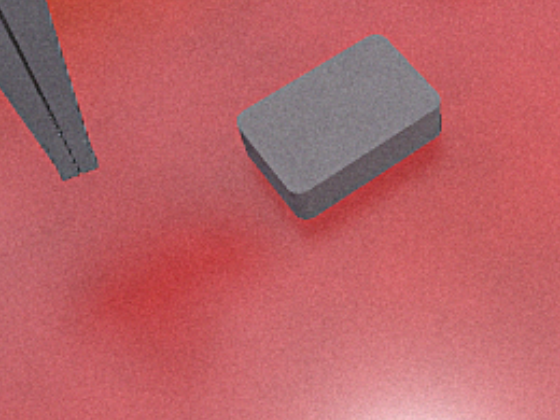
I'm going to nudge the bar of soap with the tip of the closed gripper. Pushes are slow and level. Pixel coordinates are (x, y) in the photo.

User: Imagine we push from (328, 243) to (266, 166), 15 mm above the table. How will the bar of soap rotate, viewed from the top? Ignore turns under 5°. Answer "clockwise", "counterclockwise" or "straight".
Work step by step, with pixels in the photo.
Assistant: In the photo, it goes mostly up.
The center of mass is at (341, 124).
The push's line passes left of the center of mass.
Pushing up, left of the center of mass, turns it clockwise.
Answer: clockwise
